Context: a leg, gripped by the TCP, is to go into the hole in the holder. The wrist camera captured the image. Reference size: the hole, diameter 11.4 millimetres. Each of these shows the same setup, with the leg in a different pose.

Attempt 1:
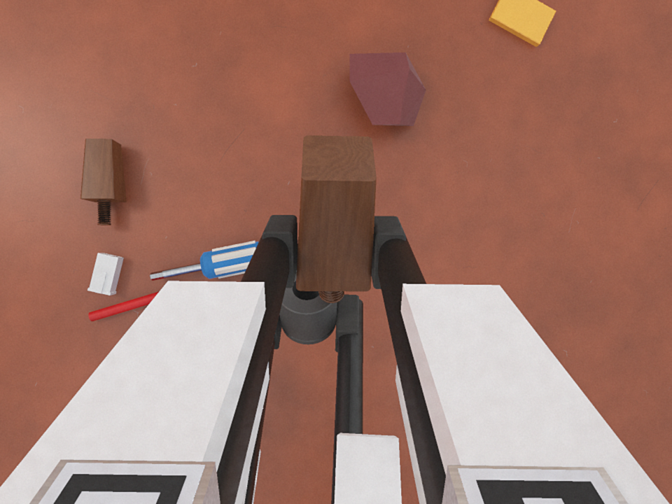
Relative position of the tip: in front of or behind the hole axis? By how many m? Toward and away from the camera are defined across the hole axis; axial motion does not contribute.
In front, 0.003 m
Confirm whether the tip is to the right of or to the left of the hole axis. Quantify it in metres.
Right, 0.009 m
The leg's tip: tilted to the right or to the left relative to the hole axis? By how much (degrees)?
Left, 1°
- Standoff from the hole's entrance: 0.001 m

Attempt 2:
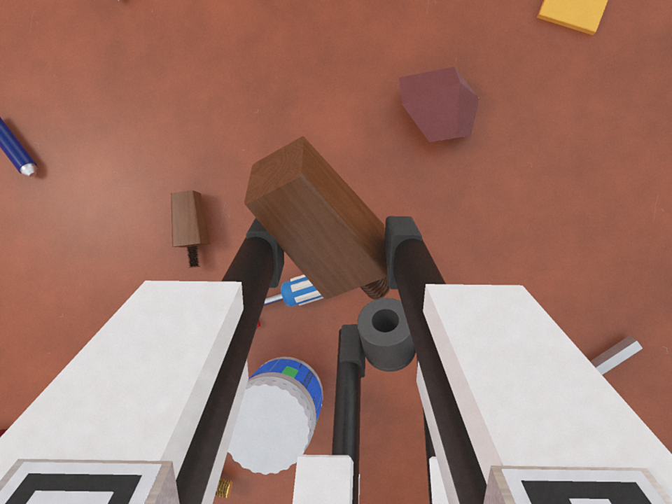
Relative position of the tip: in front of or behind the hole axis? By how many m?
In front, 0.002 m
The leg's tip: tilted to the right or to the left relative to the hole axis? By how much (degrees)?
Right, 22°
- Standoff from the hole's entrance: 0.025 m

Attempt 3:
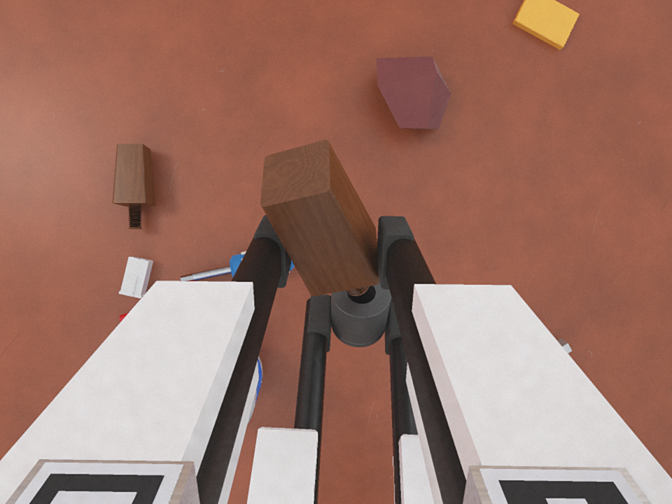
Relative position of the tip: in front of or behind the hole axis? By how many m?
In front, 0.001 m
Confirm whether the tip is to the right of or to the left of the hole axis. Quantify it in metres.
Left, 0.002 m
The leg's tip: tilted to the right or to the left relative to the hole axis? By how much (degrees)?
Right, 17°
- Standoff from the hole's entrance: 0.005 m

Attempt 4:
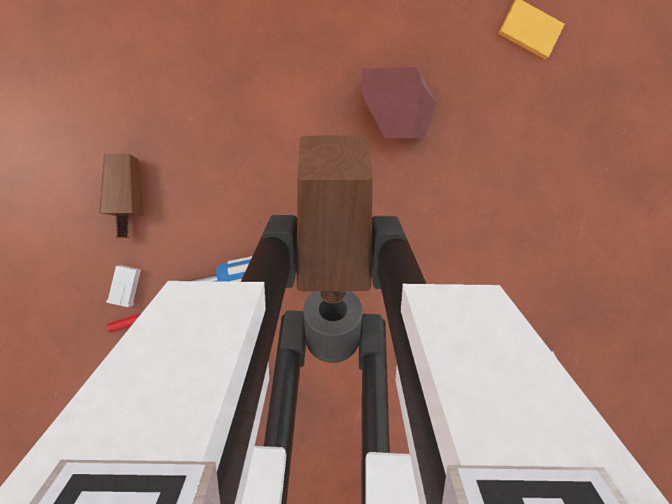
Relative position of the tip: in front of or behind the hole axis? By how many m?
0.000 m
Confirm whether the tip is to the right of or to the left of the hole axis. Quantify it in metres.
0.000 m
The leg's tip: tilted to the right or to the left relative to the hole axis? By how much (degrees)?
0°
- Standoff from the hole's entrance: 0.011 m

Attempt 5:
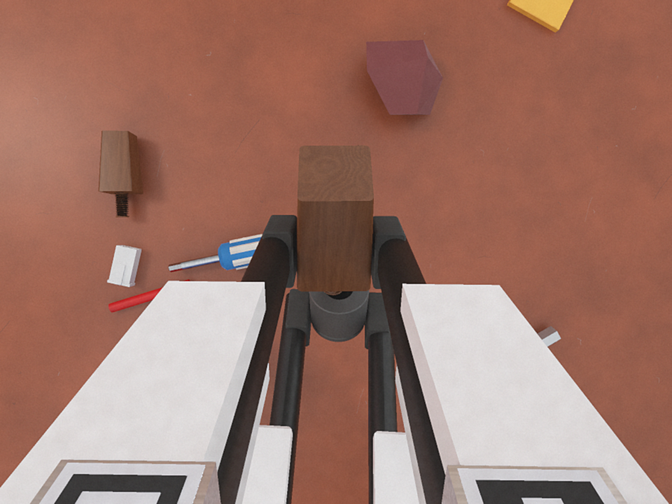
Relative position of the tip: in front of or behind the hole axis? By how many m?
0.000 m
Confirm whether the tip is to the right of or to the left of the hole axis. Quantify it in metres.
Left, 0.002 m
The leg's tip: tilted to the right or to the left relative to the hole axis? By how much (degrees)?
0°
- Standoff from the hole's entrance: 0.002 m

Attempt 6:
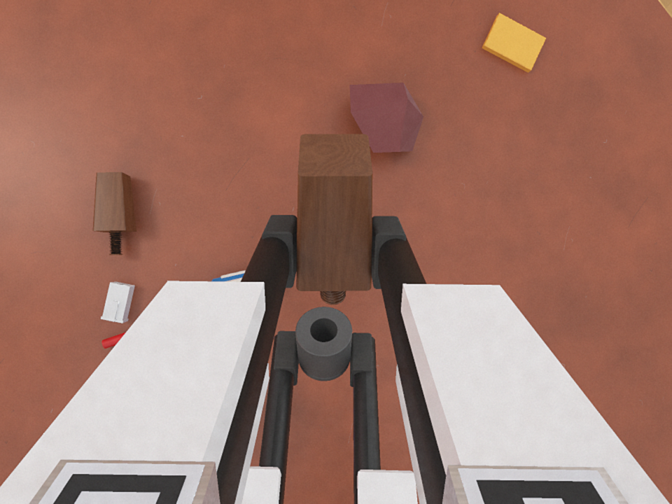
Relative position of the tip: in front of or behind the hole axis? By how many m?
Behind, 0.002 m
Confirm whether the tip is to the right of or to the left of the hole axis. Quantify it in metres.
Right, 0.004 m
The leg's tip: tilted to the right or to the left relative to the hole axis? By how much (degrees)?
0°
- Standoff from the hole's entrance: 0.022 m

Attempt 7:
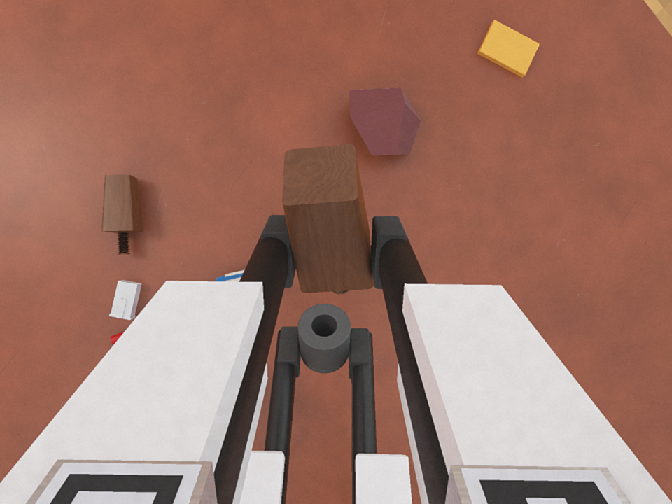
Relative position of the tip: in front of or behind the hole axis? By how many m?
In front, 0.001 m
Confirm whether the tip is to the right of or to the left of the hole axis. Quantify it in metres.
Right, 0.007 m
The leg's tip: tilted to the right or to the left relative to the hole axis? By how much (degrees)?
Right, 6°
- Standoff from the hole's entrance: 0.032 m

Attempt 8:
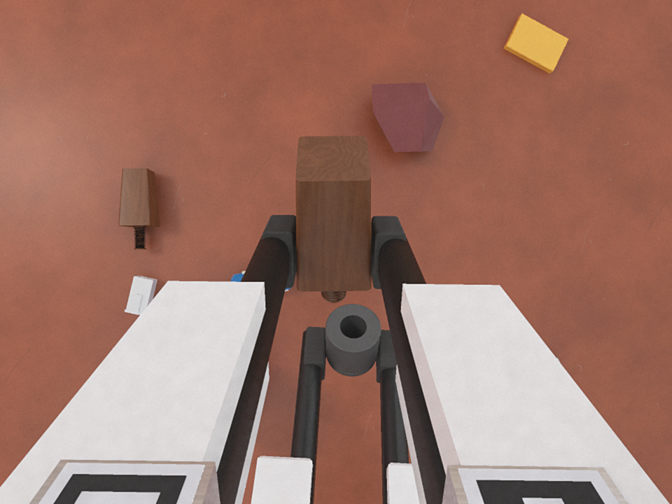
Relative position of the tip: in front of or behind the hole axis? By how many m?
In front, 0.001 m
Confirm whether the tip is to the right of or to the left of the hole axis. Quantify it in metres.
Left, 0.008 m
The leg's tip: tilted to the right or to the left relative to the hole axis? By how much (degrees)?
0°
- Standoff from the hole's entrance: 0.025 m
